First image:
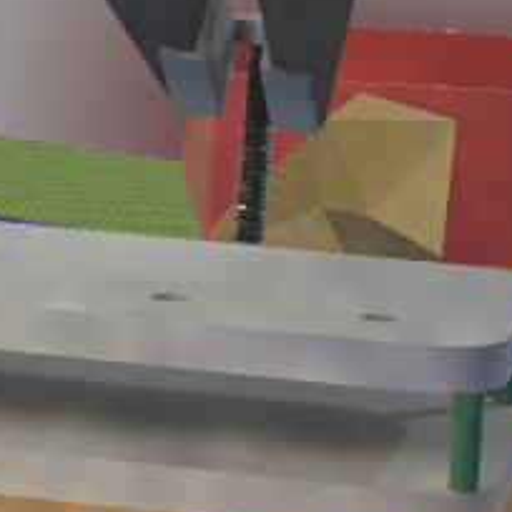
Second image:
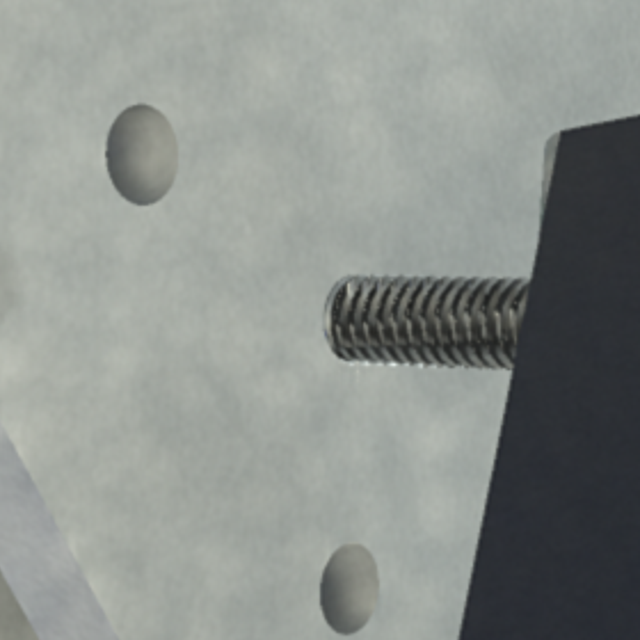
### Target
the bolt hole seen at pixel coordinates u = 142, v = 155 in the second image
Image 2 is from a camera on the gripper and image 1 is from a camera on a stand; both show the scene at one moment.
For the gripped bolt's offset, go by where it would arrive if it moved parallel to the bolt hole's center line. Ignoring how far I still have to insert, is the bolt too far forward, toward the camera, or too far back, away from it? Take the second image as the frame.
It's too far back.

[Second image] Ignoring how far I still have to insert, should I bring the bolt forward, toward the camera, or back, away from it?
I should bring it forward.

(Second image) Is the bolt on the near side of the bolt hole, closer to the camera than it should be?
No

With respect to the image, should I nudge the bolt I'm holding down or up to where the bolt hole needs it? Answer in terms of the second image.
up

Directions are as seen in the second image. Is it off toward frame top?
No

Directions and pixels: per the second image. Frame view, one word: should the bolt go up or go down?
up
